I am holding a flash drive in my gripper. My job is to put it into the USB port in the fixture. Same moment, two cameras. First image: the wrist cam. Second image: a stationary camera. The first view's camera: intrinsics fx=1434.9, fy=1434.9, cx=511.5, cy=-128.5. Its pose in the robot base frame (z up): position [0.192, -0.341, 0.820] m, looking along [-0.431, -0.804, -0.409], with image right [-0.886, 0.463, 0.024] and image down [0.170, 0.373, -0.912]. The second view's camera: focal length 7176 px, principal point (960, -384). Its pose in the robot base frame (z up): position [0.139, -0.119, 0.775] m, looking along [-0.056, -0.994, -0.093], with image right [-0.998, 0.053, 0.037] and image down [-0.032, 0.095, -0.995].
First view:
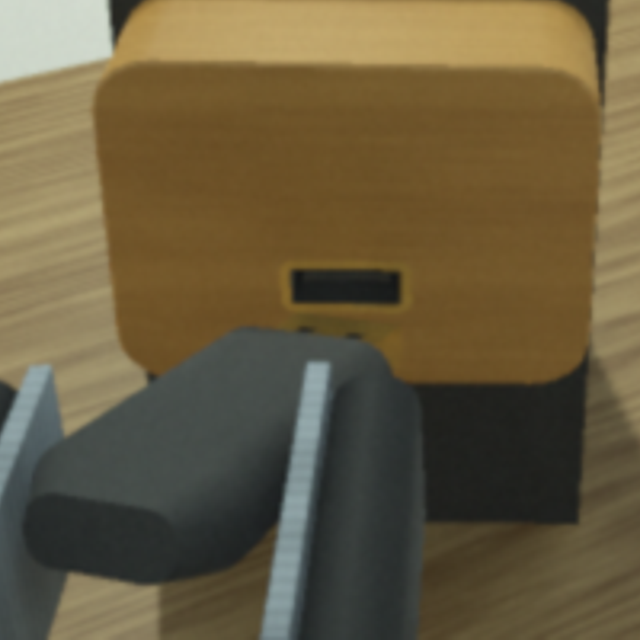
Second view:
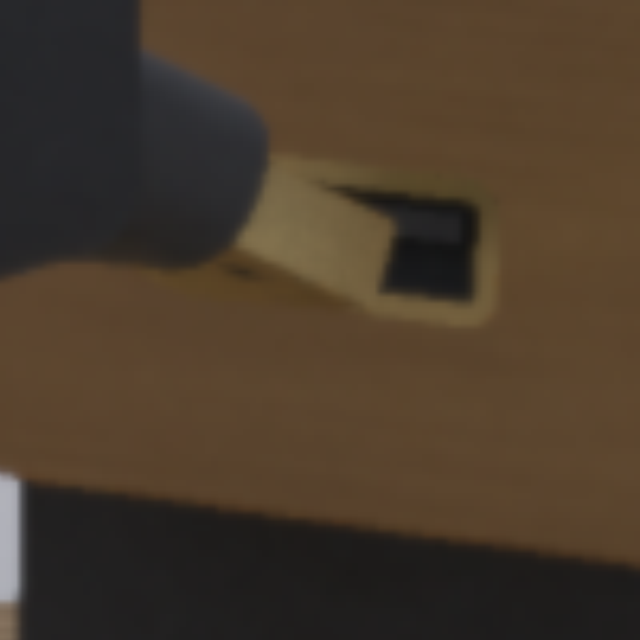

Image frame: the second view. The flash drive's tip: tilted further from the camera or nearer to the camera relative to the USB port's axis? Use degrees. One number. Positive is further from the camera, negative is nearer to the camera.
-6

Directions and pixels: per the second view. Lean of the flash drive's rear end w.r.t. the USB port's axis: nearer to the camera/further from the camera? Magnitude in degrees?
Further, 6°

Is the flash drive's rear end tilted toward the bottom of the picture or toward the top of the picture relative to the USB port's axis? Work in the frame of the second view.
Up

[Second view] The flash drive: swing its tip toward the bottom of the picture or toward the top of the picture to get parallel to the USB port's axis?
Up

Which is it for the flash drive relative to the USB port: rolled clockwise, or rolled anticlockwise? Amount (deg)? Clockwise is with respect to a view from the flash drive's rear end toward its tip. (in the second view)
Anticlockwise, 2°

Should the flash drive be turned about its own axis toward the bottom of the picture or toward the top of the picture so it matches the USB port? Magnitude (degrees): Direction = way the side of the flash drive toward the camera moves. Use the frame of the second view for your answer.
Down, 2°

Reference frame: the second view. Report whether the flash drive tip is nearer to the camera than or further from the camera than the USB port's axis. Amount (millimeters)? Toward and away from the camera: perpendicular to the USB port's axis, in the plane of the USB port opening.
Nearer, 1 mm

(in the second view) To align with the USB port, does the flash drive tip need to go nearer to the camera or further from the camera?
Further
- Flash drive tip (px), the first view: (348, 339)
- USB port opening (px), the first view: (346, 286)
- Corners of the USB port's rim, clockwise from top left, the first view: (289, 267), (402, 269), (402, 305), (291, 303)
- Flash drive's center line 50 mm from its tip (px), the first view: (103, 535)
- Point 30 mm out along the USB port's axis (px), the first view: (314, 503)
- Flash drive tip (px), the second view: (294, 260)
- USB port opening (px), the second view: (363, 239)
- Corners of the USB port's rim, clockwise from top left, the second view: (251, 174), (480, 201), (476, 305), (248, 277)
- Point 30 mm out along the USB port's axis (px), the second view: (37, 340)
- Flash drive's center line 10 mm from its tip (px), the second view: (153, 193)
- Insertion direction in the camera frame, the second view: [0.41, -0.07, 0.91]
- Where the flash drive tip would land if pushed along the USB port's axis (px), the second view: (384, 233)
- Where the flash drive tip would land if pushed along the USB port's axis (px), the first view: (356, 283)

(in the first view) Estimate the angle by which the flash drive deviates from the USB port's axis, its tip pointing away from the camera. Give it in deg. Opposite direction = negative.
24

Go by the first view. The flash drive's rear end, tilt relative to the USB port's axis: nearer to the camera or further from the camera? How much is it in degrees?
Nearer, 24°

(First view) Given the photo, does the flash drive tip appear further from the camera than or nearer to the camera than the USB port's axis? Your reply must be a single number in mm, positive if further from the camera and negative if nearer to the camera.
-1
